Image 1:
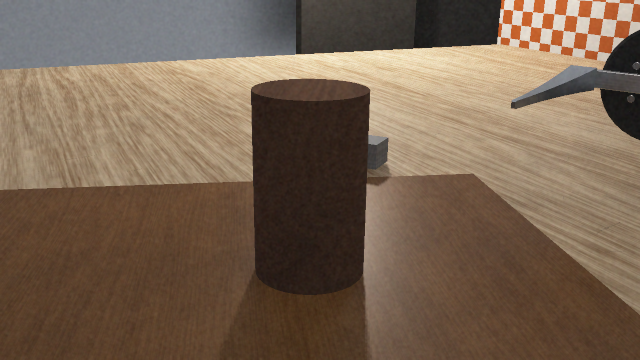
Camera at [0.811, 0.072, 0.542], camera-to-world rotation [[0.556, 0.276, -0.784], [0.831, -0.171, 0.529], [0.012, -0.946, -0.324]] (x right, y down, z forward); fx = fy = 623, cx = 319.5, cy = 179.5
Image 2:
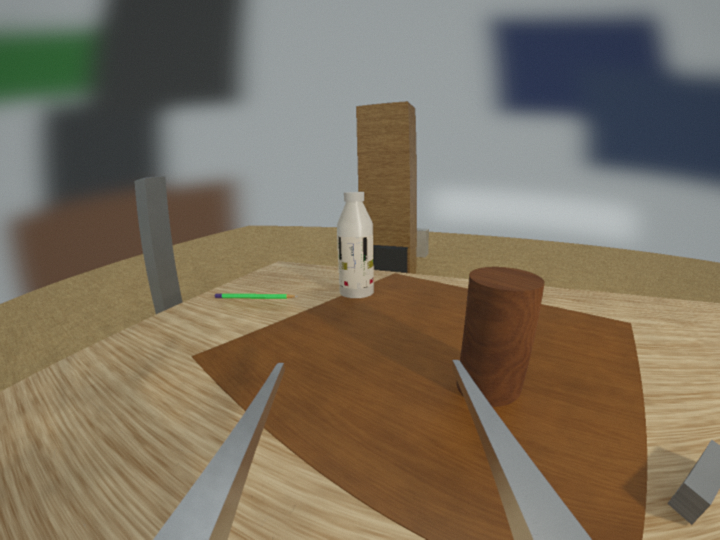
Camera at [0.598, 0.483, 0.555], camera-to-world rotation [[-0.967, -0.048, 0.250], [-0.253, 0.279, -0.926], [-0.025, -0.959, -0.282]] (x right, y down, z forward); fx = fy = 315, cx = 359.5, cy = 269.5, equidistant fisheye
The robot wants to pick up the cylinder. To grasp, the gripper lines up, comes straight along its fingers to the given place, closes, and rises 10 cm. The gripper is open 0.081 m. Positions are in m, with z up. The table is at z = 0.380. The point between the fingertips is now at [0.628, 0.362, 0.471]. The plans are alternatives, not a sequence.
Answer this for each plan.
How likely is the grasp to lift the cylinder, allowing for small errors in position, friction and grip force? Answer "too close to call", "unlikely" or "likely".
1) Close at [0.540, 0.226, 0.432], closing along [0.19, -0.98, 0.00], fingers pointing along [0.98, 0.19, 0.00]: unlikely
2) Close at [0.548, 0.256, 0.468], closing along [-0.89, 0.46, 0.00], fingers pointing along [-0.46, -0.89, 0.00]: too close to call
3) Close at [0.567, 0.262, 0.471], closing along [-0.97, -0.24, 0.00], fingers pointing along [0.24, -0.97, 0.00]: unlikely
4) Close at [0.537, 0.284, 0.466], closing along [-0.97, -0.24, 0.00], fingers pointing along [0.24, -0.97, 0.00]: unlikely
